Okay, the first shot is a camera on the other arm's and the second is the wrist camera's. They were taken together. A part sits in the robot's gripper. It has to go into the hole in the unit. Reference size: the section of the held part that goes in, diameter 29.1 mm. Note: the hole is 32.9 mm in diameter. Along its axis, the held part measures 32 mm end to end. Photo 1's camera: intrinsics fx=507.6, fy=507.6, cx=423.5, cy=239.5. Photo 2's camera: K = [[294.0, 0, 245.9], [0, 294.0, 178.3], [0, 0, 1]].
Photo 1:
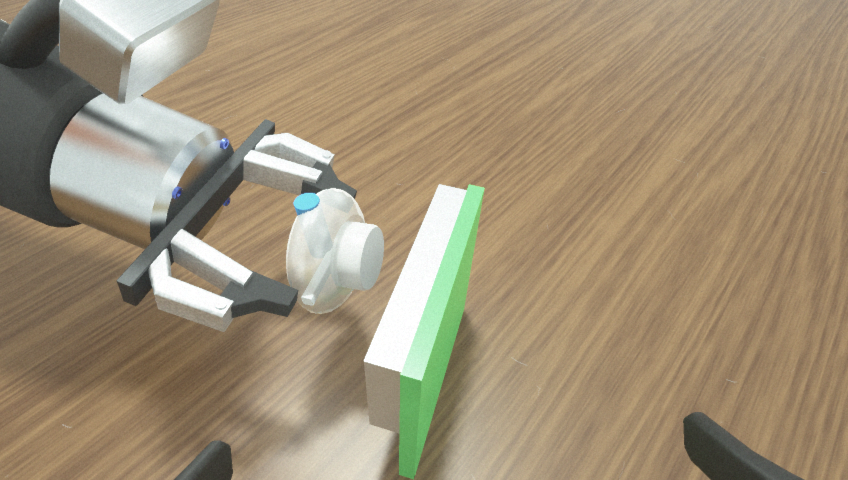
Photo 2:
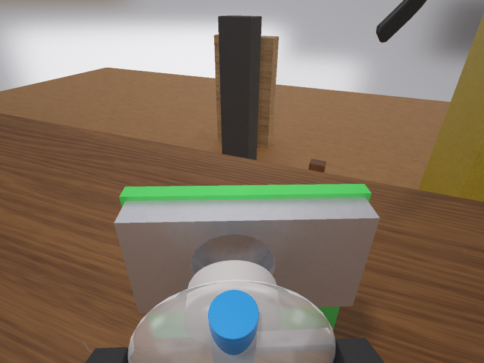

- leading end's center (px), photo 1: [372, 258]
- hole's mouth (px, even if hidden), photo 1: [410, 283]
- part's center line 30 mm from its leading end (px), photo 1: [310, 248]
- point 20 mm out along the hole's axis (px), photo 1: [368, 272]
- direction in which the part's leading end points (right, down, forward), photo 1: [0.96, 0.14, -0.25]
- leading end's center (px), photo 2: [232, 285]
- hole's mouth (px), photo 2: [233, 266]
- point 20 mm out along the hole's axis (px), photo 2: [233, 311]
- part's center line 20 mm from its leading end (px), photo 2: [233, 350]
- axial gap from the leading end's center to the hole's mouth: 17.7 mm
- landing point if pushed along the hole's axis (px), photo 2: [232, 248]
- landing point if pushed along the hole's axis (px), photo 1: [411, 268]
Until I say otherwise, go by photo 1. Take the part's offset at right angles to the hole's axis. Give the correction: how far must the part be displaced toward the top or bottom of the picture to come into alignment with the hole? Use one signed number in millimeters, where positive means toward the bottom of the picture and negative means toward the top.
+6.5 mm
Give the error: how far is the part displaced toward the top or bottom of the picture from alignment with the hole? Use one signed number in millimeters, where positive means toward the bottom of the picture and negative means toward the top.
-6.5 mm
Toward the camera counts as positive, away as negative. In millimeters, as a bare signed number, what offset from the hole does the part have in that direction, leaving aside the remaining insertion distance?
7.7
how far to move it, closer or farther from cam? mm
farther, 7.7 mm
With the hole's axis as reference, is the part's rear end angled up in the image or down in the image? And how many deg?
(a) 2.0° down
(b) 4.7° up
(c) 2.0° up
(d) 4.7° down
d
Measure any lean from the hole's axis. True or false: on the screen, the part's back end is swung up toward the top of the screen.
False
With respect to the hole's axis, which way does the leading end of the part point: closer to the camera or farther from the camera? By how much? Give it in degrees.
closer, 5.4°
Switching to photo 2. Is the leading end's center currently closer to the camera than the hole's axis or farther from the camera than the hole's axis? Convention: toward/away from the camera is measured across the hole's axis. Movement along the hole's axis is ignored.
closer
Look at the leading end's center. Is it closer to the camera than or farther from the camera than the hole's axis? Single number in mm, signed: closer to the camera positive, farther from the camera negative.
10.1
